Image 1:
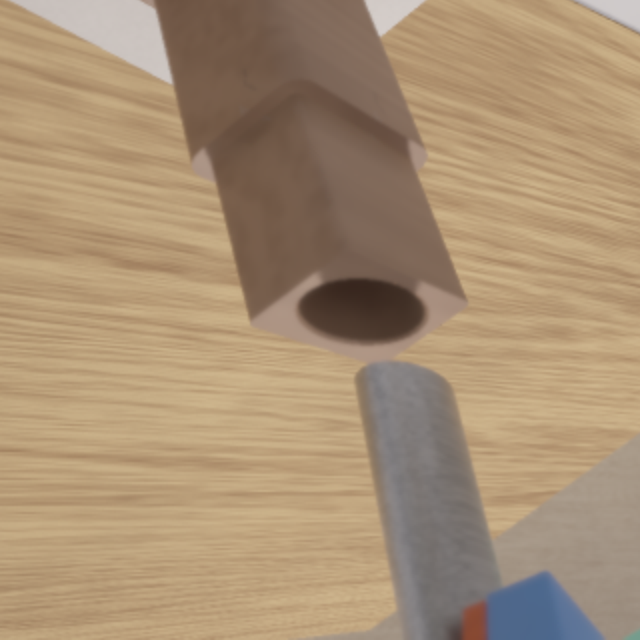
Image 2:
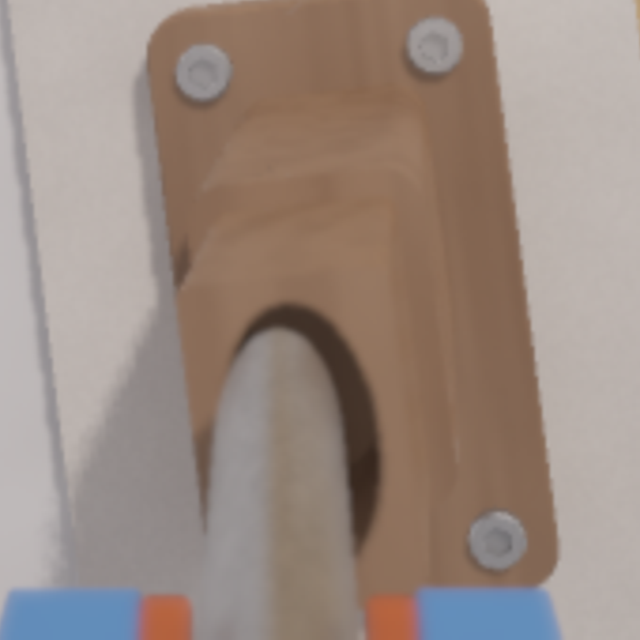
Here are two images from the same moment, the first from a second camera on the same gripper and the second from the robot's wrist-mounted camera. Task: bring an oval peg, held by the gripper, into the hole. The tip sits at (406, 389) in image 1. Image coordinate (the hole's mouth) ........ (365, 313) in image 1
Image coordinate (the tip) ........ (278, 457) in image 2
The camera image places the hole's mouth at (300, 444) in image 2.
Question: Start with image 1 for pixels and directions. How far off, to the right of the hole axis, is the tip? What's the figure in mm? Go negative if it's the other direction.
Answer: +1.5
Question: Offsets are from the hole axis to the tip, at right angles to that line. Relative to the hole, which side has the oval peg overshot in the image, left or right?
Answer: Right
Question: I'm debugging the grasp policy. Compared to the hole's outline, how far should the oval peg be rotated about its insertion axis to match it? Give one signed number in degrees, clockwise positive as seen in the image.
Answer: -7°
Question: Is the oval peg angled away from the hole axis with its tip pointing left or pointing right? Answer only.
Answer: Right
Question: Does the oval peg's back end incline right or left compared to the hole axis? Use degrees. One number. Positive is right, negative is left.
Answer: -6
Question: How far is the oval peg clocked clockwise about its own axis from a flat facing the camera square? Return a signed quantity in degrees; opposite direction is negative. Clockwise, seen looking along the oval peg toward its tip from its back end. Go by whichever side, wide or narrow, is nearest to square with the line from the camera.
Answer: -26
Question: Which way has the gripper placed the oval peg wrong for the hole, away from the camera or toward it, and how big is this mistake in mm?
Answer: Away from the camera, 1.7 mm.
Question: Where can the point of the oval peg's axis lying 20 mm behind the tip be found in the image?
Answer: (451, 593)
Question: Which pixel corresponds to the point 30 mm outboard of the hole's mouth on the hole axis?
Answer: (459, 603)
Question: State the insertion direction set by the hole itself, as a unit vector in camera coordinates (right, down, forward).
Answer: [-0.33, -0.75, 0.58]
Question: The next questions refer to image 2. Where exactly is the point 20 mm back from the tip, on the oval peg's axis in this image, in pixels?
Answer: (278, 625)
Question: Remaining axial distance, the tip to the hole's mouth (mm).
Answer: 8.6 mm
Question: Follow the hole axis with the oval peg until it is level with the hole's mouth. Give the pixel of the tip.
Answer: (289, 409)
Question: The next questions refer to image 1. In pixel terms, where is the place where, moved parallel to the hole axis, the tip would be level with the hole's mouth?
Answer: (381, 316)
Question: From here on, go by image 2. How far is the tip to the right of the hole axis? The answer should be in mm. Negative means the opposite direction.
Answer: -1.2
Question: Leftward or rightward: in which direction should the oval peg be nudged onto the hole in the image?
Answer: Rightward
